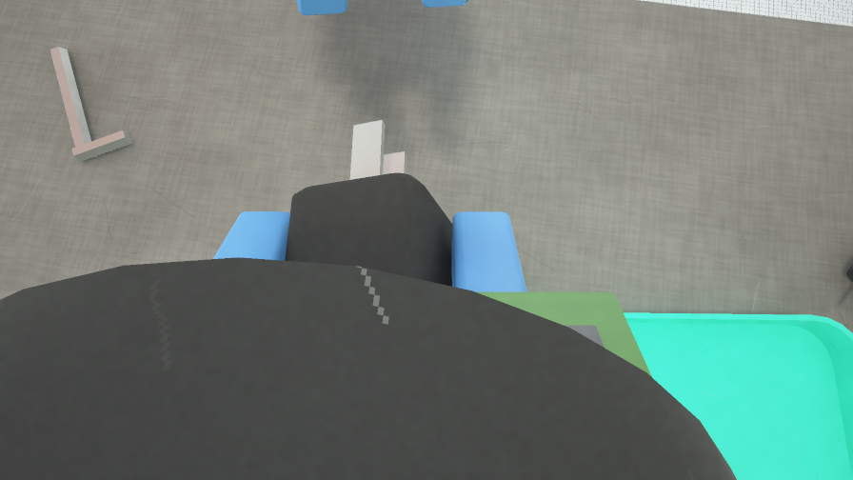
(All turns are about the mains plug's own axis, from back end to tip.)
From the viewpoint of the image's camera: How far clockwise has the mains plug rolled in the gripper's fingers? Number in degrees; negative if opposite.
-18

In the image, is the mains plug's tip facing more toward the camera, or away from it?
Away

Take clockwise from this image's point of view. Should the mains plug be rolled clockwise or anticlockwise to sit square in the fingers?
Clockwise

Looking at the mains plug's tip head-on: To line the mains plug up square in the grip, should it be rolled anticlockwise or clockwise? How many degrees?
Anticlockwise, 18 degrees
